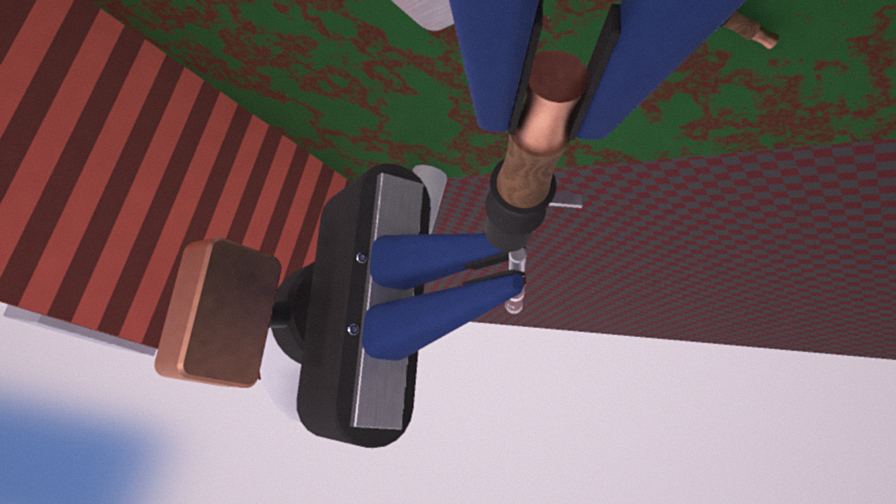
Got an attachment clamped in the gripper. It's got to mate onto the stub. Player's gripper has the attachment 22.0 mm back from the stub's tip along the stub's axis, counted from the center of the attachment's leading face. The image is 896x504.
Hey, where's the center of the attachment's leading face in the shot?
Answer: (508, 230)
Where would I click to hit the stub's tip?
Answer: (517, 254)
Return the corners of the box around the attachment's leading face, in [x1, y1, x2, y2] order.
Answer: [485, 209, 531, 252]
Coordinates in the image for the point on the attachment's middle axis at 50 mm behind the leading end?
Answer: (537, 139)
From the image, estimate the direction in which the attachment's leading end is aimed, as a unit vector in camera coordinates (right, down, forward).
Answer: [-0.03, 0.34, 0.94]
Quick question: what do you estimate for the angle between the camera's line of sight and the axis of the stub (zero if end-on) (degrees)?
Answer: 14.4°
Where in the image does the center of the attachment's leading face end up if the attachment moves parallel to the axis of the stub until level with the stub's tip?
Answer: (508, 250)
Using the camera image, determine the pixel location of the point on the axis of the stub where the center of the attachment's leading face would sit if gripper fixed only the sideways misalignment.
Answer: (519, 234)
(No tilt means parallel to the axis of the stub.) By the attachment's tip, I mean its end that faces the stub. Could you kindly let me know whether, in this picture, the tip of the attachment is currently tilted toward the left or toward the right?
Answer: The tip is tilted toward the left.
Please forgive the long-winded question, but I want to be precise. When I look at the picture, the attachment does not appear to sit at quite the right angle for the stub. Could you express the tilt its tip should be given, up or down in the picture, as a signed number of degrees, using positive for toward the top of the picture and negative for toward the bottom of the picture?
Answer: +5.3°
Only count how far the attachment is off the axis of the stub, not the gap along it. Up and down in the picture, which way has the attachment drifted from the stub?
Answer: Up
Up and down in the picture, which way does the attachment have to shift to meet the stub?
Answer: Down
